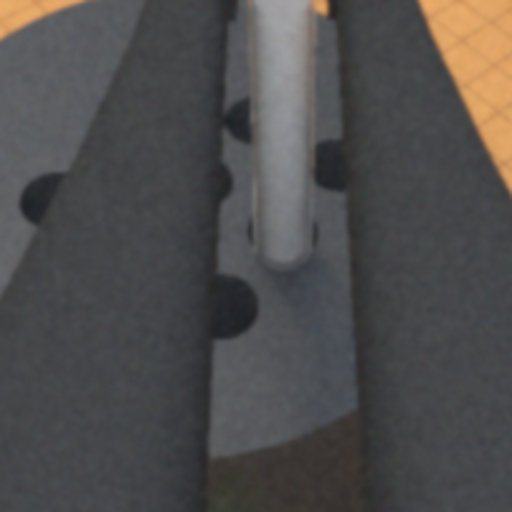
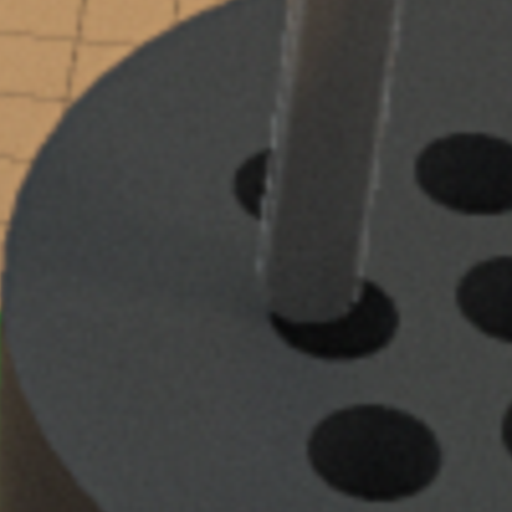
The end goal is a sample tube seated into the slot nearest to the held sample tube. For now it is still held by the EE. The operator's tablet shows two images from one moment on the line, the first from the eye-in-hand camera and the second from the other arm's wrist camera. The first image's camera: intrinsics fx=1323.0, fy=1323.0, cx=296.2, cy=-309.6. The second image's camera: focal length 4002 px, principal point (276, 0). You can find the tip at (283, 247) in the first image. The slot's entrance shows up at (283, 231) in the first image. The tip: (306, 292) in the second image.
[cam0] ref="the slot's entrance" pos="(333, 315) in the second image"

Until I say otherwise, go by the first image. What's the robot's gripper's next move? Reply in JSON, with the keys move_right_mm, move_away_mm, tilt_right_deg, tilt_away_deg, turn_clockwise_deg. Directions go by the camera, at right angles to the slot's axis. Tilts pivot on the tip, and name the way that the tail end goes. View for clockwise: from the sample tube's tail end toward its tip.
{"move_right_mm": -0.3, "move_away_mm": 3.2, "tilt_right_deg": 3, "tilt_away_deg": 1, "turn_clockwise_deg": 0}
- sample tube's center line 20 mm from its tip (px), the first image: (283, 153)
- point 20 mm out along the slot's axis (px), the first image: (290, 136)
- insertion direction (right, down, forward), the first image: [-0.06, 0.88, 0.47]
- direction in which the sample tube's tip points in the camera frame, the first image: [0.00, 0.87, 0.49]
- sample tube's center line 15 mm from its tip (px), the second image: (325, 149)
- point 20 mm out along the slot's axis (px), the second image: (354, 131)
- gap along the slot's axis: 0 mm
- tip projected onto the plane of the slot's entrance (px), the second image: (306, 295)
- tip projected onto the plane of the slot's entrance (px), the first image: (283, 249)

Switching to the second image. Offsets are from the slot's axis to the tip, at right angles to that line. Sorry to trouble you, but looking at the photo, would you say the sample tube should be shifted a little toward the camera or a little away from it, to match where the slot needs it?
toward

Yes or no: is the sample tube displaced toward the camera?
No
